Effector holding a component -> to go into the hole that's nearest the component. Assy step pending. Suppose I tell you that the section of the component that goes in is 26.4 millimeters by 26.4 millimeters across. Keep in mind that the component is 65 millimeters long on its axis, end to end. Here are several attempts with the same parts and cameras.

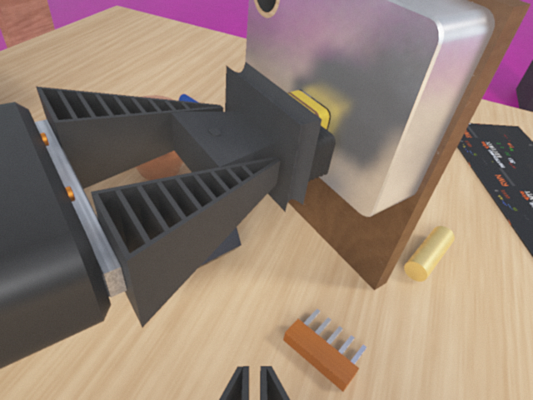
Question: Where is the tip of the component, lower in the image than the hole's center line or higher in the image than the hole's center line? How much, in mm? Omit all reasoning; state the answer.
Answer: 0.0 mm
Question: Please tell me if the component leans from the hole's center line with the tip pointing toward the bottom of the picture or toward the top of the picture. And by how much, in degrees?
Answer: 0°
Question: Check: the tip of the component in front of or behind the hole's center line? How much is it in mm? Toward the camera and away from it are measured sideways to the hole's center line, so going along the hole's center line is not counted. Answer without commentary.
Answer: 0.0 mm
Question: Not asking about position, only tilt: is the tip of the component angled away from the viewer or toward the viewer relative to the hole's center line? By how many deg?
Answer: 0°
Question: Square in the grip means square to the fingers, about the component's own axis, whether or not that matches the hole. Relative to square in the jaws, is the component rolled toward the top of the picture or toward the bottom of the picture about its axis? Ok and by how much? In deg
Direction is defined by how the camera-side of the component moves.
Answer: 0°

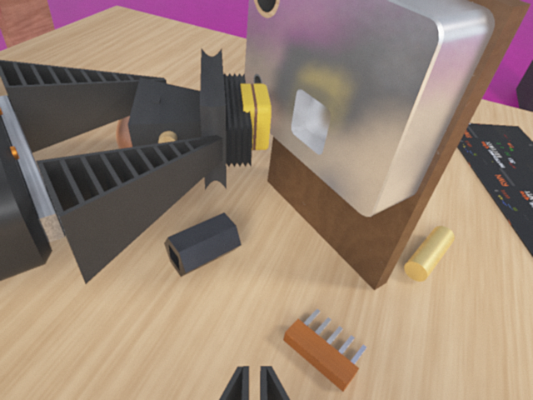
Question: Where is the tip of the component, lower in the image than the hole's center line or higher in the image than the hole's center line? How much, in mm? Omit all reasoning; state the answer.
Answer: Higher, 8.5 mm
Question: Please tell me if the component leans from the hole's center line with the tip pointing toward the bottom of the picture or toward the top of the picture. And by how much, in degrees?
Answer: Down, 15°
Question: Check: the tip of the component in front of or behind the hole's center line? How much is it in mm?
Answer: Behind, 13.8 mm
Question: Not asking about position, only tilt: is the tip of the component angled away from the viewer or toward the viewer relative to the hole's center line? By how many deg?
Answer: Toward, 24°
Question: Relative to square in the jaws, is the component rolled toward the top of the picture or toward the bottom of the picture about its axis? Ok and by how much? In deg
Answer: Up, 1°

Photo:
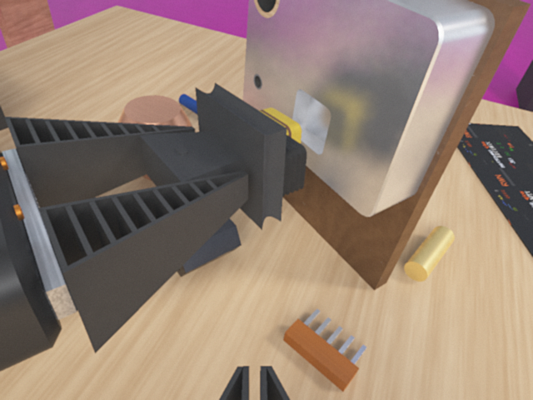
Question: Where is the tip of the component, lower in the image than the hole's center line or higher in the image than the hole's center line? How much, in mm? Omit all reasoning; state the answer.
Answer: Lower, 4.2 mm
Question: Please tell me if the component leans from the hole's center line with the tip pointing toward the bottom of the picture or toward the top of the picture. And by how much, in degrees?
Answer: 0°
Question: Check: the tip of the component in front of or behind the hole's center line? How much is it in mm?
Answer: Behind, 3.2 mm
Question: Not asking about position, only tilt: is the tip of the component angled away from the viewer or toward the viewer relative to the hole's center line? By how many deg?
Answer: 0°
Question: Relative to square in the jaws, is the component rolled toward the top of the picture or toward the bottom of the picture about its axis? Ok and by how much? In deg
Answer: 0°

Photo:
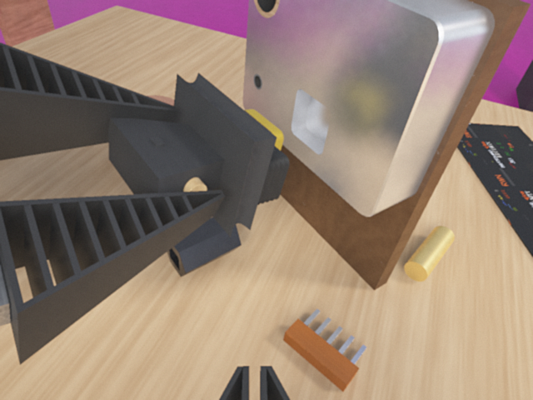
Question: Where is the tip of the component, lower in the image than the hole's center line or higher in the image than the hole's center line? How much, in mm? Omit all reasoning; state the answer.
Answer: Lower, 3.3 mm
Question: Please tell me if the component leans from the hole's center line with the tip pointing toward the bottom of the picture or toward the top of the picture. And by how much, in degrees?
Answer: Down, 6°
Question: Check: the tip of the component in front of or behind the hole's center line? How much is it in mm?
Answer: Behind, 2.0 mm
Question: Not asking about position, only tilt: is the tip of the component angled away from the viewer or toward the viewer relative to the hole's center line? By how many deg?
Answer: Away, 8°
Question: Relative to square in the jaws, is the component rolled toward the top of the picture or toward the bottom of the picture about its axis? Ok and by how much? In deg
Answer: Up, 15°

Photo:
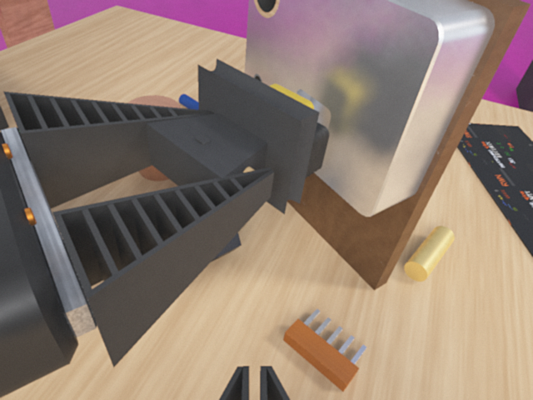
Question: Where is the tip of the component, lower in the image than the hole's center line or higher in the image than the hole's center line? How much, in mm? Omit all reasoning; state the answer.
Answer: Higher, 5.5 mm
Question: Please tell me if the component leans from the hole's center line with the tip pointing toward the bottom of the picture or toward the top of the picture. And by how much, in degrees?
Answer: Up, 8°
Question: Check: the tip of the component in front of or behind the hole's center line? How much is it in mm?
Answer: In front, 3.7 mm
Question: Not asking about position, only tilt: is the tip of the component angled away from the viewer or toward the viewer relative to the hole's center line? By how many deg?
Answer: Away, 10°
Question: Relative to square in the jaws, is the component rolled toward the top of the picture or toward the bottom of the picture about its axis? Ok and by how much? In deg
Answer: 0°

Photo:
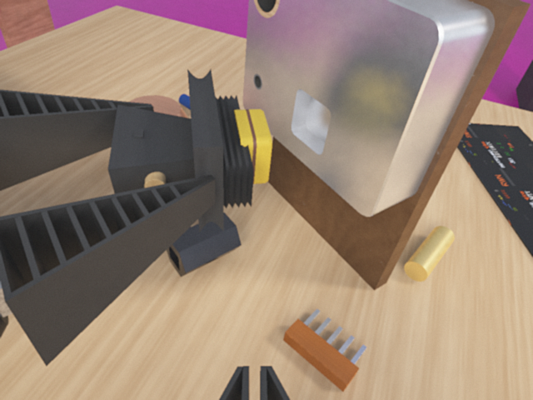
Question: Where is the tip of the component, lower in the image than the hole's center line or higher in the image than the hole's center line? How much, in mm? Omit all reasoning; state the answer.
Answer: Lower, 4.7 mm
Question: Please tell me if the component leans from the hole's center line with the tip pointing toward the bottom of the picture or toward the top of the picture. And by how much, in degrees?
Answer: Down, 14°
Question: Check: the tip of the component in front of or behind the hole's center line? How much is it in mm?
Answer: In front, 4.9 mm
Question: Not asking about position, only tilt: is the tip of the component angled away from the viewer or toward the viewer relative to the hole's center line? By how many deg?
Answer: Toward, 20°
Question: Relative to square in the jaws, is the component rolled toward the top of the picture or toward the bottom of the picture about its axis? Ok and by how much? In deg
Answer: Down, 2°

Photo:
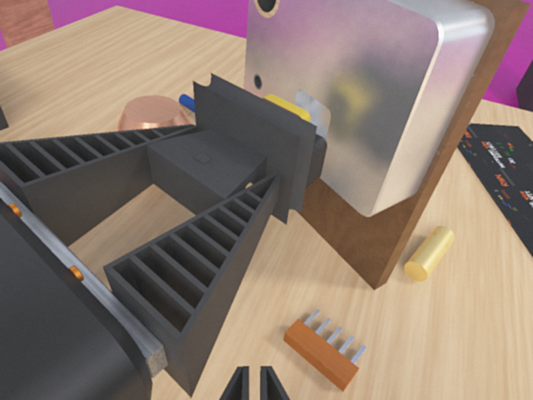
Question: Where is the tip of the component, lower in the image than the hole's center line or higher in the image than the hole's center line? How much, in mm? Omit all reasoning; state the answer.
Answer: Higher, 1.8 mm
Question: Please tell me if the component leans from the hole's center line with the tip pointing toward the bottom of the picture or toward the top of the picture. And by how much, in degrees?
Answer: Up, 11°
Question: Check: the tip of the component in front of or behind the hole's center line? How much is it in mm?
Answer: In front, 2.2 mm
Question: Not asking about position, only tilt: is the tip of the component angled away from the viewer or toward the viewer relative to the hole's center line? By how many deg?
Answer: Away, 11°
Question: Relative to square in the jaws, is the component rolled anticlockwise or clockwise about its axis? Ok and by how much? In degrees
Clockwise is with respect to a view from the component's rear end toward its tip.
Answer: 0°
